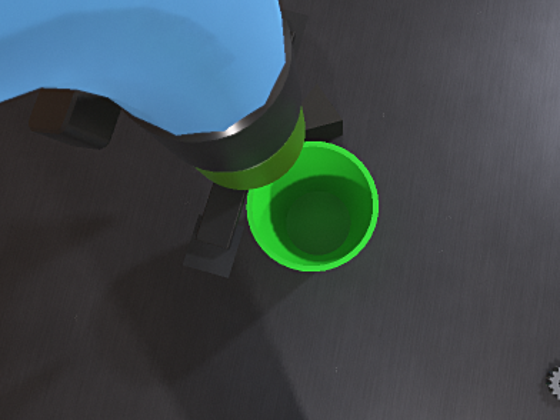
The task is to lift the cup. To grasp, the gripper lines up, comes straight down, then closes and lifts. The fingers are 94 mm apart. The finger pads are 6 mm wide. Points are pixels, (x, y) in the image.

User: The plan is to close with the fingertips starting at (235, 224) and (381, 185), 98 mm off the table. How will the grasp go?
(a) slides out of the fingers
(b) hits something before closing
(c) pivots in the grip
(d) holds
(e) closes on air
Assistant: e
